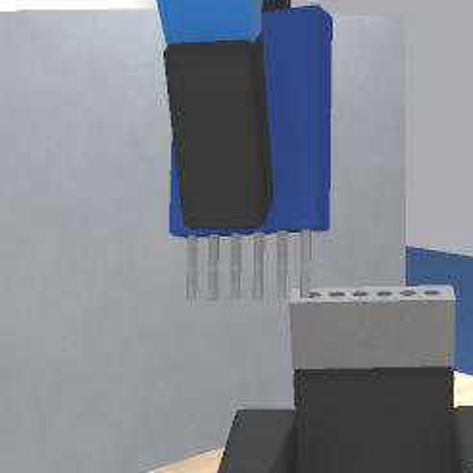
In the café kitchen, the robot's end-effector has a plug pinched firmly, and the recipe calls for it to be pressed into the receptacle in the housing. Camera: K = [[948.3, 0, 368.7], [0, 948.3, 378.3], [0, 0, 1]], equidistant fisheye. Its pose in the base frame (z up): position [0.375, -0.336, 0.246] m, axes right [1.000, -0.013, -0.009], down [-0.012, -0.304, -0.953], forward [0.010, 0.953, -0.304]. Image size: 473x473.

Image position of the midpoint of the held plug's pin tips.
[246, 298]
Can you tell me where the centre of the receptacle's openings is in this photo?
[372, 293]
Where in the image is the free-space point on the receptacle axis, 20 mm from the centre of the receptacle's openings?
[369, 106]
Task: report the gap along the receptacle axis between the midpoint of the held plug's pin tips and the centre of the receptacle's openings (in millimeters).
2 mm
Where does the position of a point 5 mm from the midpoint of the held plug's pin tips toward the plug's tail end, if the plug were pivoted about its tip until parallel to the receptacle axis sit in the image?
[243, 250]
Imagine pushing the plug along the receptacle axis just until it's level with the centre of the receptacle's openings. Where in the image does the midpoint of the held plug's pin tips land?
[248, 318]
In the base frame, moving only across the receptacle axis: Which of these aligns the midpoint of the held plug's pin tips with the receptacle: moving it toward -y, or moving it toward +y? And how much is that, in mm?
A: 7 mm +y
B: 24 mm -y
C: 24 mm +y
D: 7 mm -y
A
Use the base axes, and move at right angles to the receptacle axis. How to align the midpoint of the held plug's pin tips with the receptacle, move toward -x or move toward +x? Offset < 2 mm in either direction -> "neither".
+x
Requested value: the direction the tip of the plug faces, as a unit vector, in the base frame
[-0.02, -0.28, -0.96]
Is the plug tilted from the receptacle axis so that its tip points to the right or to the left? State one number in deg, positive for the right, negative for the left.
-3
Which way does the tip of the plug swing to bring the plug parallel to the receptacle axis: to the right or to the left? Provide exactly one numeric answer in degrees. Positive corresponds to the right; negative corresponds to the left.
3
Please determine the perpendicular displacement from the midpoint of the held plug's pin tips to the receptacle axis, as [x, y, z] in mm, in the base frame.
[12.6, 7.0, 0.8]
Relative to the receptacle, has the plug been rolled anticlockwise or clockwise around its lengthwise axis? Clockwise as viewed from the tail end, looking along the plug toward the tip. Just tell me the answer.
clockwise
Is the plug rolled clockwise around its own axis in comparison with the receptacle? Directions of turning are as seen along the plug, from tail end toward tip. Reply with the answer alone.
yes
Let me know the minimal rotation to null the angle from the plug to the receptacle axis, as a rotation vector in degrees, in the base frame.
[22, -2, 0]
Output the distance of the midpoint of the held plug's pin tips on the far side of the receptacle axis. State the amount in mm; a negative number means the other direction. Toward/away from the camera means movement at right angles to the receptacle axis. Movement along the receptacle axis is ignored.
-6
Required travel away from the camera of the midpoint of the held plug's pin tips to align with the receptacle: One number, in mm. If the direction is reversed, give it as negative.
6
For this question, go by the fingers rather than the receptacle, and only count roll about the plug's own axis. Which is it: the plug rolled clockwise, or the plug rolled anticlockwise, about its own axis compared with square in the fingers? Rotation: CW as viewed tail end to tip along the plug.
clockwise
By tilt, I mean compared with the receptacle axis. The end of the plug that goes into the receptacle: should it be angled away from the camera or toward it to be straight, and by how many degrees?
Away from the camera, 22°
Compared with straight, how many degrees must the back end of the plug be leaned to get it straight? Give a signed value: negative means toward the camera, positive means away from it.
-22°
